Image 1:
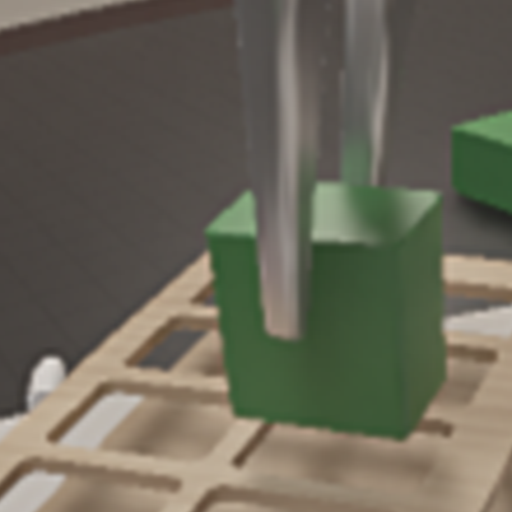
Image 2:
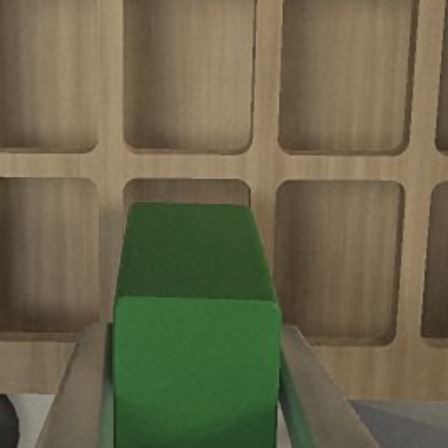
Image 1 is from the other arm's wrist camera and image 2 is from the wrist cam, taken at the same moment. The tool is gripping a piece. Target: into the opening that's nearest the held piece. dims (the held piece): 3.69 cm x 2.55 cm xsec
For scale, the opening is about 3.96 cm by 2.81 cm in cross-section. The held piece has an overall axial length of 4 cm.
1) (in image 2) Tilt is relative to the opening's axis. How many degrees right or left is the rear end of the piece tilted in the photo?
2° left.
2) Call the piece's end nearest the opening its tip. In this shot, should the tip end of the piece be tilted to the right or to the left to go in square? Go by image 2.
It should be tilted to the left.
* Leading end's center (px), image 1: [340, 396]
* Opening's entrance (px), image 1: [343, 444]
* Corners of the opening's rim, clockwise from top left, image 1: [282, 398], [458, 422], [414, 496], [225, 467]
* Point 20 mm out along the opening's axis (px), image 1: [337, 356]
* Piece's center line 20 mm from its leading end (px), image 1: [332, 306]
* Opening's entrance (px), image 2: [185, 263]
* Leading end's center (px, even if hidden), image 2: [188, 286]
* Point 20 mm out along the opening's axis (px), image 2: [191, 308]
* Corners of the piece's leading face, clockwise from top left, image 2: [130, 203], [250, 206], [245, 367], [129, 362]
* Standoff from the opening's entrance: 11.0 mm
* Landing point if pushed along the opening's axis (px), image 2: [185, 262]
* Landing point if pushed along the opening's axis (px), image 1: [343, 443]
